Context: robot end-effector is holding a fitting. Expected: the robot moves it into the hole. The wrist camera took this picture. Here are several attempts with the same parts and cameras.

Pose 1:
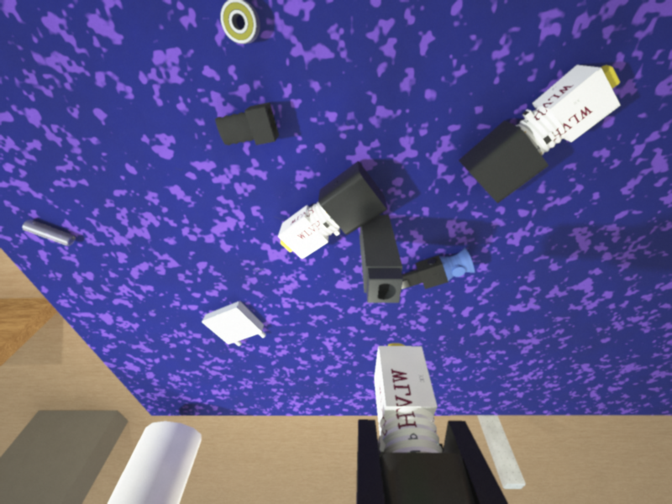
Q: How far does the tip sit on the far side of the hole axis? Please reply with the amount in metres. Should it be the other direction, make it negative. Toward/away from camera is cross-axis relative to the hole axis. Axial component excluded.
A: 0.0000
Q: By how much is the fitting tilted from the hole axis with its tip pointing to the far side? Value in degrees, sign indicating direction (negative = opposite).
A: 0
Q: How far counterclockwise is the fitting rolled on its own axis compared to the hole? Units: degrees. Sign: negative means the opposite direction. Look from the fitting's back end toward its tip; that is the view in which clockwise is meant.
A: 0
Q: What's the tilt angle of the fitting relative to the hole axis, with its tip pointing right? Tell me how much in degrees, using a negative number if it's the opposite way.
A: 0
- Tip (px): (394, 350)
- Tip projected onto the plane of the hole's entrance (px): (384, 291)
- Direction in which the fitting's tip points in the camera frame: [0.02, -0.59, 0.80]

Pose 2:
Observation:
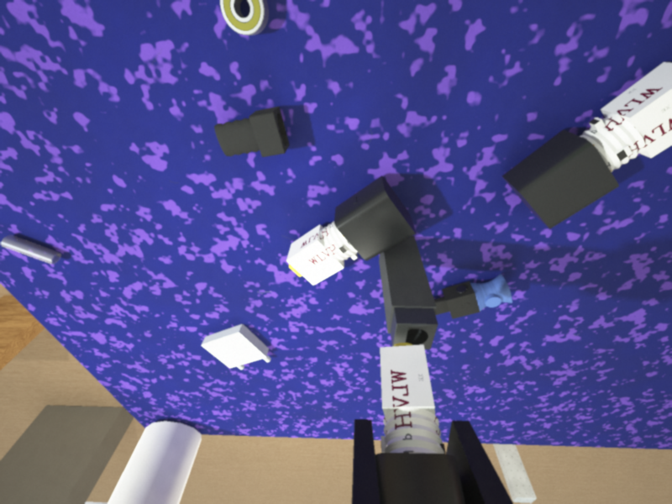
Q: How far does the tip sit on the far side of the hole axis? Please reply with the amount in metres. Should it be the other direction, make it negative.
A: 0.0007
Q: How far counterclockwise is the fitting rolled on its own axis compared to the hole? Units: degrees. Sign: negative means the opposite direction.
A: 13
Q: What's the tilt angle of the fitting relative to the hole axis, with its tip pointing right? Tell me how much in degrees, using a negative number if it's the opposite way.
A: 3
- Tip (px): (402, 350)
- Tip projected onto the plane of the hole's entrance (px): (401, 339)
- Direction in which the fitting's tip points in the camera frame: [0.09, -0.60, 0.79]

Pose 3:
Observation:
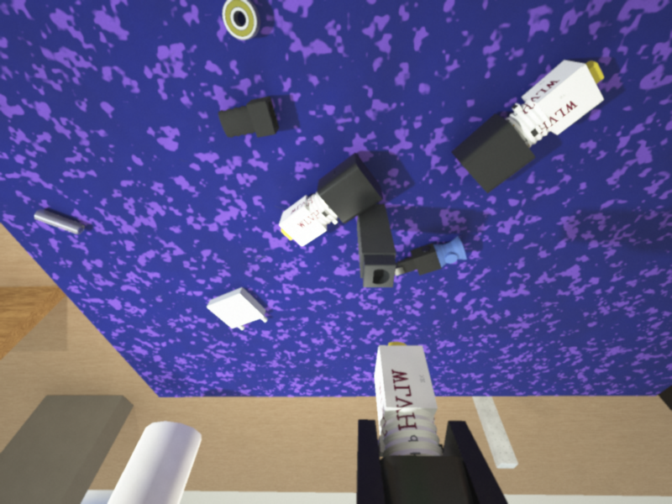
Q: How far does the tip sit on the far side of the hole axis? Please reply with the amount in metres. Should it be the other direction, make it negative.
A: -0.0039
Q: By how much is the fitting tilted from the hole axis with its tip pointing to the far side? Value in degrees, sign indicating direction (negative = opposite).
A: 0
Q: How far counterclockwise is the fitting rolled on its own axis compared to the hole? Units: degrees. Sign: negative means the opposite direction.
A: 0
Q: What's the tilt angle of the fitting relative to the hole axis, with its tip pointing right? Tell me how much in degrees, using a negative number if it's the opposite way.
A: 0
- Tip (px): (394, 349)
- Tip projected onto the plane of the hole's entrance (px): (382, 271)
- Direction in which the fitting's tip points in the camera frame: [0.02, -0.62, 0.78]

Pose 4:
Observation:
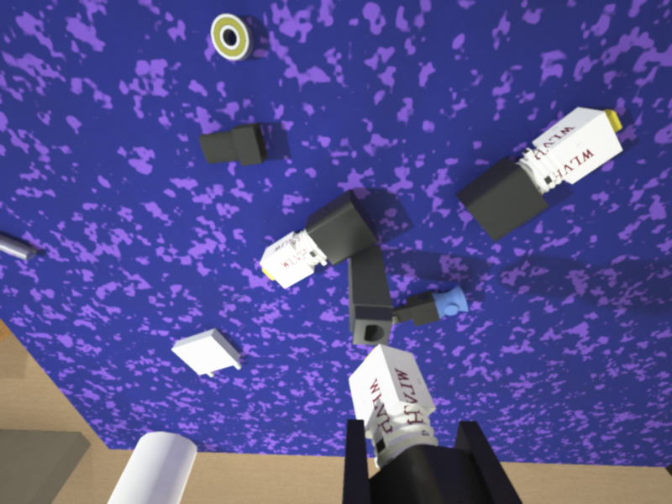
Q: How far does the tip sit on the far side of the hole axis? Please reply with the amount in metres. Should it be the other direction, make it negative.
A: -0.0027
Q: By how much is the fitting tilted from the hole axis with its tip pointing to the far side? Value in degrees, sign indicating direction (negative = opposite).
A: -2
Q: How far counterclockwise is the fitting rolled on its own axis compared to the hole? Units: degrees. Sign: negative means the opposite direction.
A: -27
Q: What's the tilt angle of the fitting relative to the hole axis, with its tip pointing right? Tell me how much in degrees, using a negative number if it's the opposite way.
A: -9
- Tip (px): (376, 354)
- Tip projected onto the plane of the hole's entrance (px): (373, 329)
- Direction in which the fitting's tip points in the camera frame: [-0.14, -0.54, 0.83]

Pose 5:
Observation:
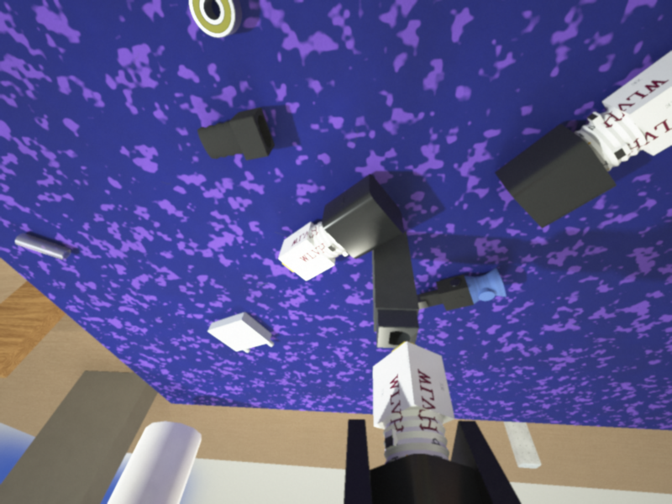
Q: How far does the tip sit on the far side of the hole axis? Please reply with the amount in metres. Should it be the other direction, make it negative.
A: -0.0031
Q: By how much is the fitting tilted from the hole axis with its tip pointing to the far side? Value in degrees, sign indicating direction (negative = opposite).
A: 3
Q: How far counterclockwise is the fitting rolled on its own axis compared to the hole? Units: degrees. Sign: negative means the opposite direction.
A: -31
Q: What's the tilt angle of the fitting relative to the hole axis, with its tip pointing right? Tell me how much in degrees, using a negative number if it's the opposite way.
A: 0
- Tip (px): (404, 348)
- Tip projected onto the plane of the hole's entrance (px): (402, 334)
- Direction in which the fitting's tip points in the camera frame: [0.09, -0.63, 0.77]
